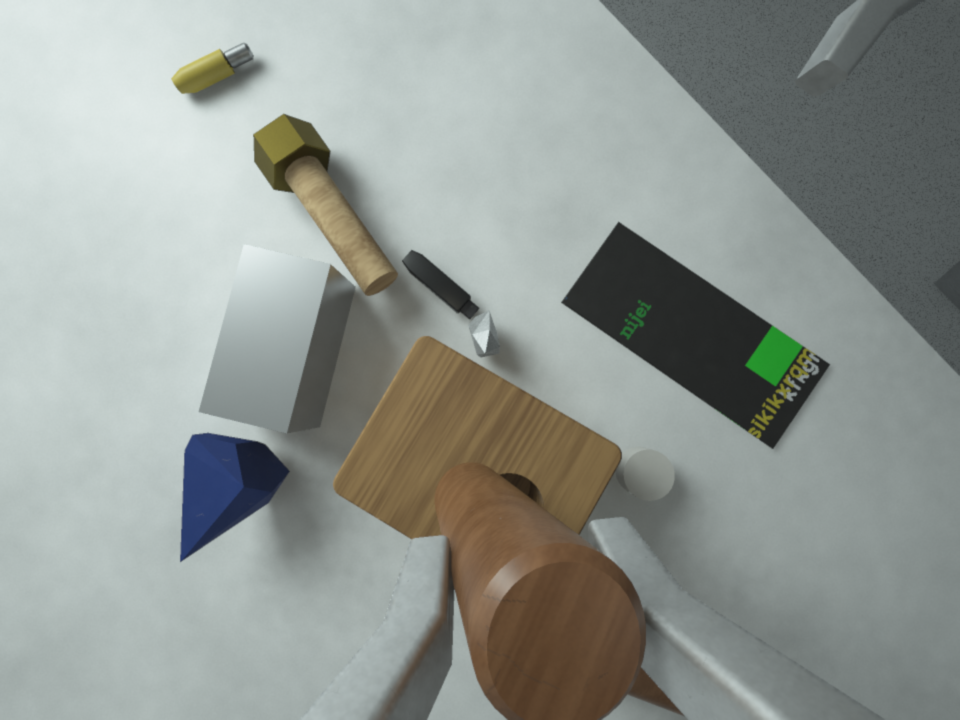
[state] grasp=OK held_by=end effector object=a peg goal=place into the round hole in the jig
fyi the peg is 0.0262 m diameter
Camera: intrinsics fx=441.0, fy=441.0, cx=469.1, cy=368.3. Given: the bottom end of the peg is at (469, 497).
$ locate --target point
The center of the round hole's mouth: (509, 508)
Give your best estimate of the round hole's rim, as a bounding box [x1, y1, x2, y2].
[475, 473, 543, 543]
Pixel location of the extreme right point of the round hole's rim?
(544, 508)
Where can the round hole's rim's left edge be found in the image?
(474, 507)
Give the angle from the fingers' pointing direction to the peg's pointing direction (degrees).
20°
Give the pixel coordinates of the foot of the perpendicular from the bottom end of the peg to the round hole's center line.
(512, 519)
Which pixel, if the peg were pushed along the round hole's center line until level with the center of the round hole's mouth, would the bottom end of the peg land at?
(470, 488)
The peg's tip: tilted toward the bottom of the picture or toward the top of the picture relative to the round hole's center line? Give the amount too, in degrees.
Down, 1°
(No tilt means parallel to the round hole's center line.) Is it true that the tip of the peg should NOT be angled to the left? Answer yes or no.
yes
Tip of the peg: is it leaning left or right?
Left.
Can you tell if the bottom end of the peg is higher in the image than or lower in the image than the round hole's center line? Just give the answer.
Higher
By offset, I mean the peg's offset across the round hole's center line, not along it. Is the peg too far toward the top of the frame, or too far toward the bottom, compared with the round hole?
Too far toward the top
